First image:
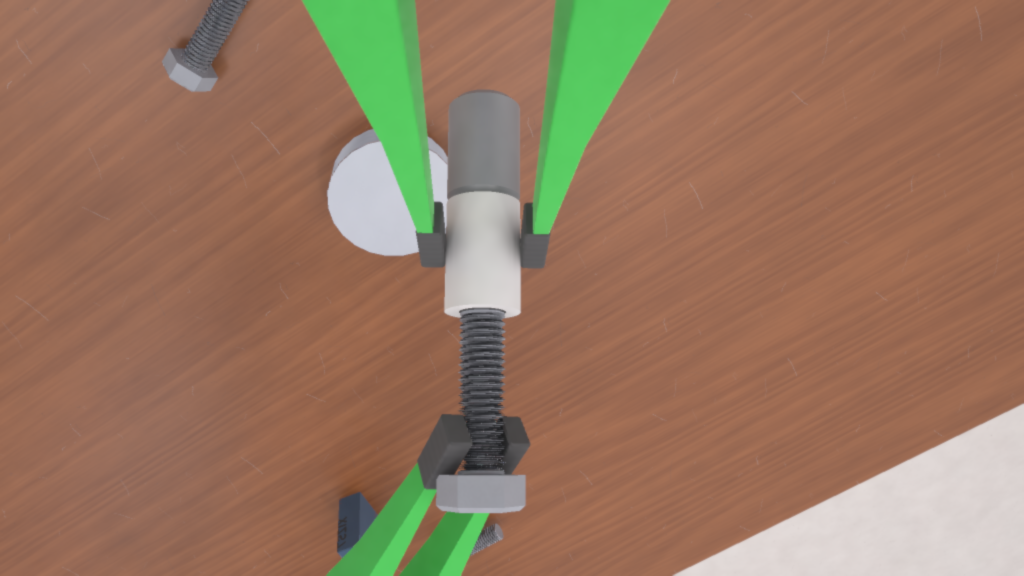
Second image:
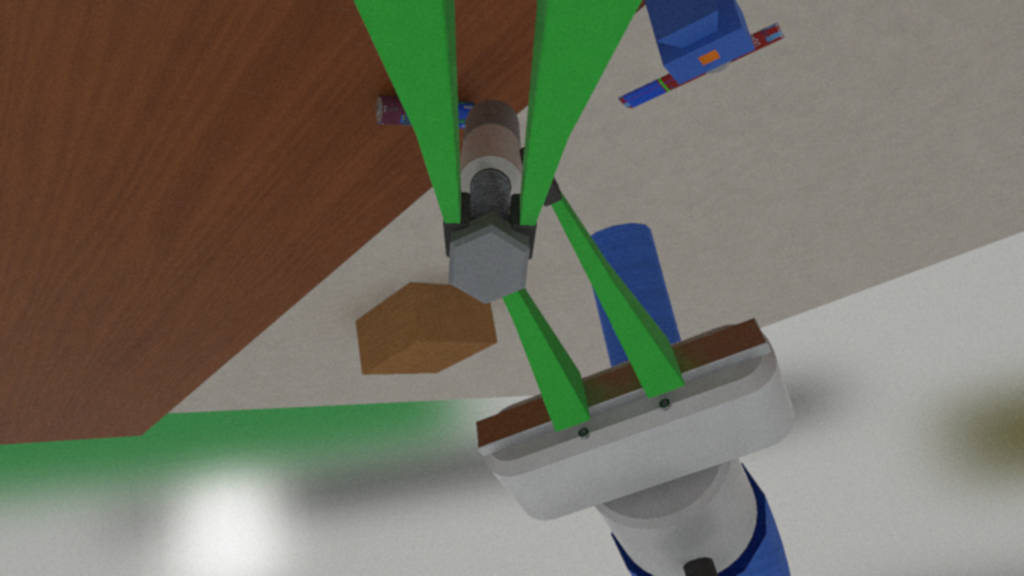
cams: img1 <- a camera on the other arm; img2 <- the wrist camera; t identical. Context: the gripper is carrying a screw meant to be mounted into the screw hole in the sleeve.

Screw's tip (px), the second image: [490, 187]
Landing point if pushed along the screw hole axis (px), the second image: [490, 187]
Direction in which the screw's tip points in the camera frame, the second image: [0.00, -0.50, 0.87]
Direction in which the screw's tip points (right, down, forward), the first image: [0.00, -0.97, 0.24]
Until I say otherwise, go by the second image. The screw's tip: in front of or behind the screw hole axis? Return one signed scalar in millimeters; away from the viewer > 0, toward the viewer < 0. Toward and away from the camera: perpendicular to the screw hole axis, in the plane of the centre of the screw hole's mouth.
0
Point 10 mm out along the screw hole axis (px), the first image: [482, 350]
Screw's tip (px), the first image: [482, 312]
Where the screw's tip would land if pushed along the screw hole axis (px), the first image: [482, 312]
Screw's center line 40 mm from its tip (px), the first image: [481, 473]
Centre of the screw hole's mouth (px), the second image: [490, 187]
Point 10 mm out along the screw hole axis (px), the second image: [490, 201]
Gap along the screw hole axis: 0 mm
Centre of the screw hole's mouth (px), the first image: [482, 312]
